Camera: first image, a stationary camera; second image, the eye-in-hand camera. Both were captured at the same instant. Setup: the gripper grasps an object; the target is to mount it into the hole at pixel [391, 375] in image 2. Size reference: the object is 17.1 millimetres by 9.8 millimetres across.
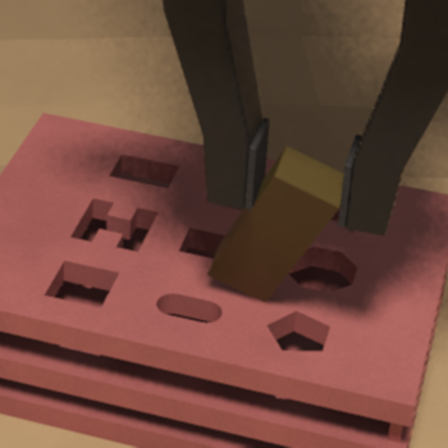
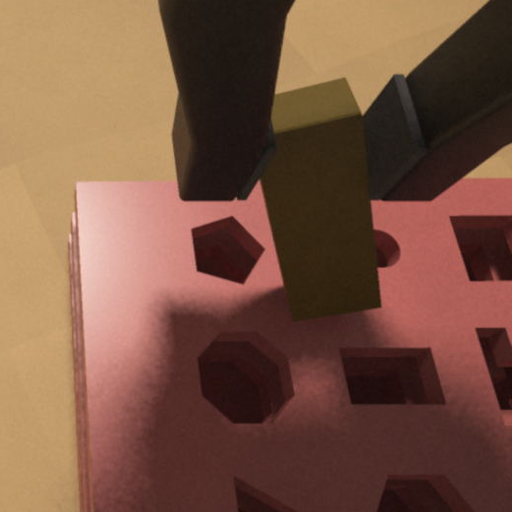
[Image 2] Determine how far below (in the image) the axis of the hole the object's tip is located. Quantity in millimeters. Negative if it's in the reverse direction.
-15.2

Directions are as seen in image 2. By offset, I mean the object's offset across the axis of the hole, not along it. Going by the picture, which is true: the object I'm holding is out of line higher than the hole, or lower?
higher

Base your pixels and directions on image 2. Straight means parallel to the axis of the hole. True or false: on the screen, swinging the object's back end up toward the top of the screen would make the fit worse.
True

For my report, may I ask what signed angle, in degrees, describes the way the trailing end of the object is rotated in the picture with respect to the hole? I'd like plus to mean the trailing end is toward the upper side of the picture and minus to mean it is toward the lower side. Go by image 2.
+18°

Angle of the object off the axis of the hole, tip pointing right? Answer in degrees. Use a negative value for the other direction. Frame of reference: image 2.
20

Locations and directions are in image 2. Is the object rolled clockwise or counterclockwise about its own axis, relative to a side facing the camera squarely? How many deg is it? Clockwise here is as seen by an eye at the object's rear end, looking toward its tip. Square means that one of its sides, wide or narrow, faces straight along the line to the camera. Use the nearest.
Counterclockwise, 6°

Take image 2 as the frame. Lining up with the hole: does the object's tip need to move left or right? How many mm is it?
Right, 10.5 mm

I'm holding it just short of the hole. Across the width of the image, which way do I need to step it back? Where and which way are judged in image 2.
To the right.
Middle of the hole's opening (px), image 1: (216, 246)
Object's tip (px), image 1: (241, 274)
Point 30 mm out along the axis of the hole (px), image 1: (224, 156)
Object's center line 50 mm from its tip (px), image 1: (308, 181)
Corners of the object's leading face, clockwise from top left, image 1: (218, 246), (275, 274), (264, 303), (206, 275)
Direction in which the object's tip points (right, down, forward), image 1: [-0.29, 0.51, 0.81]
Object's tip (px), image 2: (330, 296)
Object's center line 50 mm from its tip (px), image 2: (300, 118)
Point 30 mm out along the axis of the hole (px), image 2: (465, 330)
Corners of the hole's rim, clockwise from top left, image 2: (338, 347), (430, 347), (446, 404), (351, 404)
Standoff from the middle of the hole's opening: 4.4 mm
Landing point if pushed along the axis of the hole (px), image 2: (323, 303)
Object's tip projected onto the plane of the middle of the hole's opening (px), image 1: (240, 287)

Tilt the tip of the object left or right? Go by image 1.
Right

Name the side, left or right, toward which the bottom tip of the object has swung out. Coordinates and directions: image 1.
left
